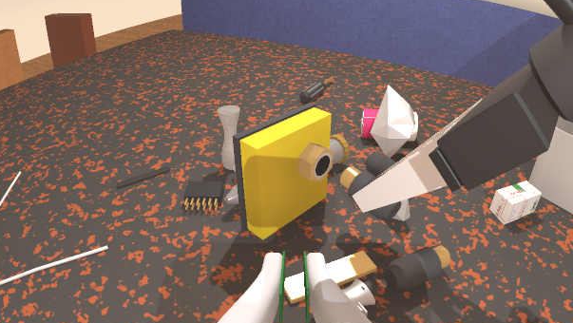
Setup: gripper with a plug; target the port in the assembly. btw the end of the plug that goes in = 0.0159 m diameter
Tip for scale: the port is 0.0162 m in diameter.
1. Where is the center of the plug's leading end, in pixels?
(345, 173)
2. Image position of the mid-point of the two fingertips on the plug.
(369, 194)
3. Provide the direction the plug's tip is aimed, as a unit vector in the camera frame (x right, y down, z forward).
[-0.64, -0.50, 0.58]
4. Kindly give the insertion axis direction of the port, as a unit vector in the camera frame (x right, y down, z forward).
[-0.73, -0.35, 0.59]
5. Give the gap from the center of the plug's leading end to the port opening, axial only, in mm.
11.0 mm
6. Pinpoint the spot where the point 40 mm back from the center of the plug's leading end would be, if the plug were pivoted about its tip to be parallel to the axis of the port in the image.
(390, 195)
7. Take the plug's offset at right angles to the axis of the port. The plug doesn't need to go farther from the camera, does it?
No, it doesn't.
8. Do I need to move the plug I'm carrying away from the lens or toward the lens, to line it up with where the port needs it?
I need to move it toward the lens.
